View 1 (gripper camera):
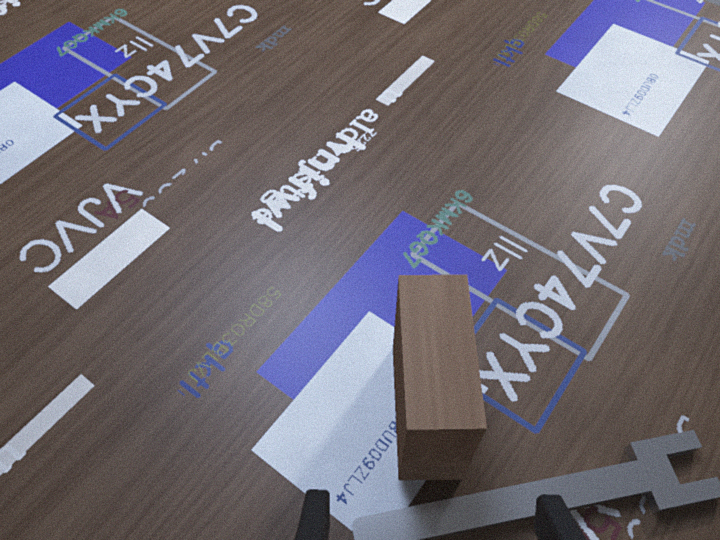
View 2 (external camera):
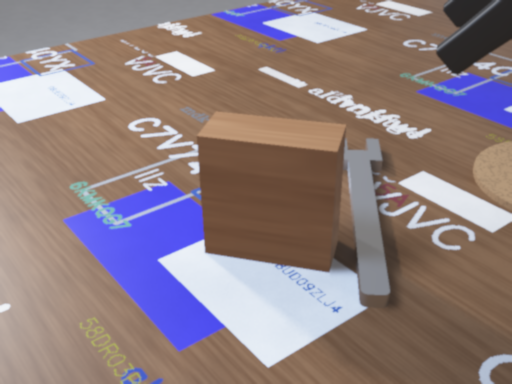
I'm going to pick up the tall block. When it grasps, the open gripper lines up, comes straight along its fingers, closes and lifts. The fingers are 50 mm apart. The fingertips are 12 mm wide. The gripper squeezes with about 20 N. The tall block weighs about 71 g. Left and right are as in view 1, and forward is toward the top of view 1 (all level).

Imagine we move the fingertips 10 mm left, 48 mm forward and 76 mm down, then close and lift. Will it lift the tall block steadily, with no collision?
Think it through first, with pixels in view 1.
Open fingertips: [316, 425] and [444, 427]
Their height above the table: 43 mm
Way in: a finger hits the tall block at [453, 436].
Answer: No
